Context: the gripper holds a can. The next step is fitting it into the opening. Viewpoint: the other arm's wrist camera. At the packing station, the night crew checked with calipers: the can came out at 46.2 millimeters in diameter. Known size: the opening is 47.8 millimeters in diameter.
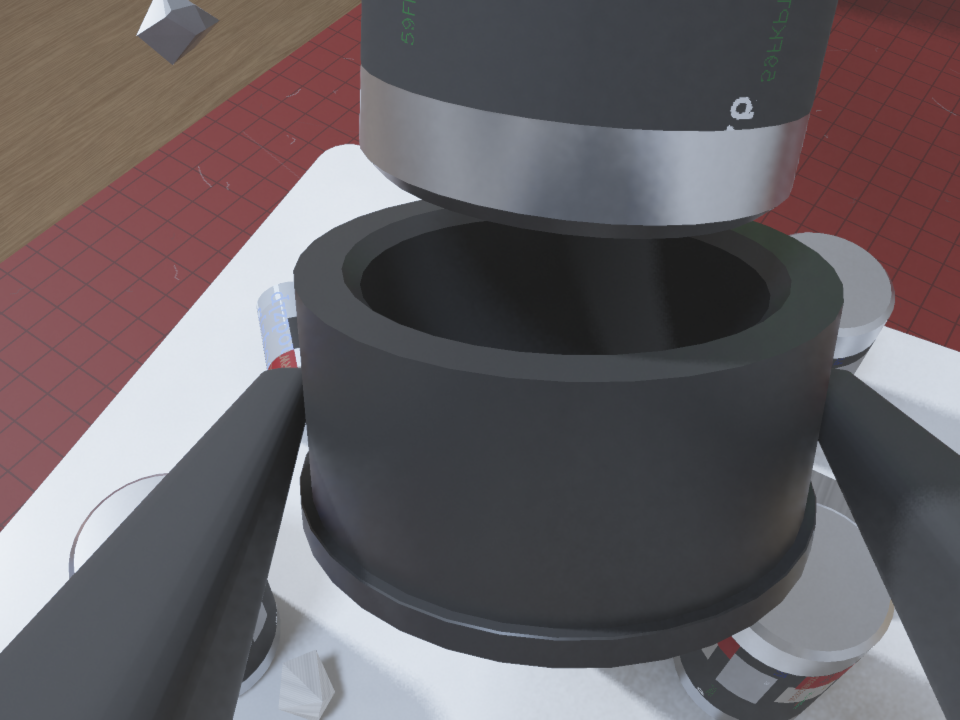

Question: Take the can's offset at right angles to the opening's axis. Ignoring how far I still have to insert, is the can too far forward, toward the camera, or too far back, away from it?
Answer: It's too far forward.

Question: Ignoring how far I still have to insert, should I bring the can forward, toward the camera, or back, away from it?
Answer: I should bring it back.

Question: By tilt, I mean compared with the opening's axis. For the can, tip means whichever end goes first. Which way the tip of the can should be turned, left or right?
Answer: It should be turned to the right.

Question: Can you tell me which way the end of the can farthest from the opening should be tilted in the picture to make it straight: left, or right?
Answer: Left
